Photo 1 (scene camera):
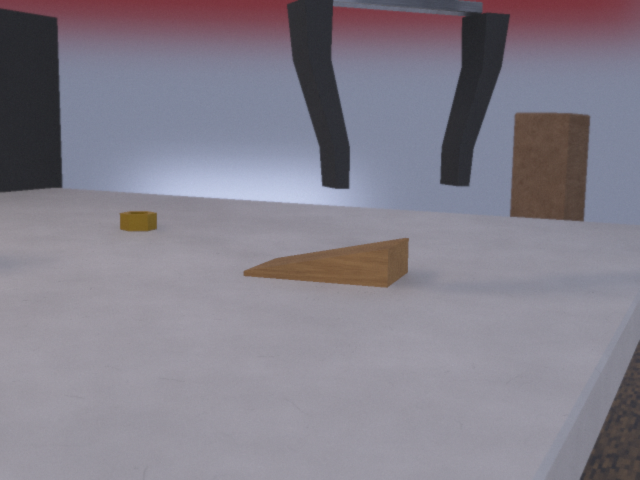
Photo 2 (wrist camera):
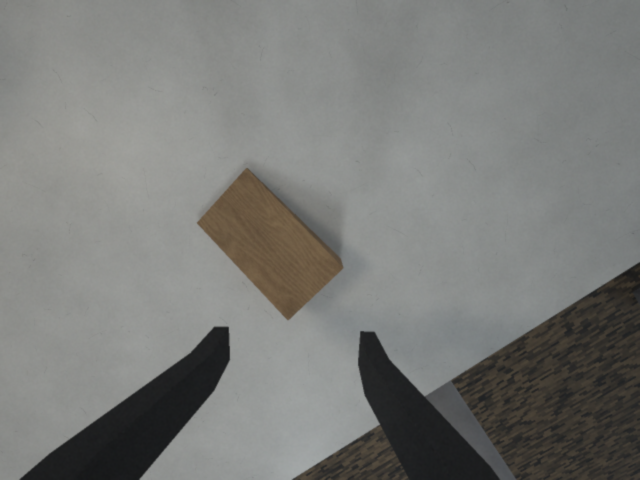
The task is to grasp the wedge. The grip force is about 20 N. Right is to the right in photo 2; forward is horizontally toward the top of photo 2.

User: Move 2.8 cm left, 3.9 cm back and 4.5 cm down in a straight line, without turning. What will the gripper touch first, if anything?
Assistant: Nothing
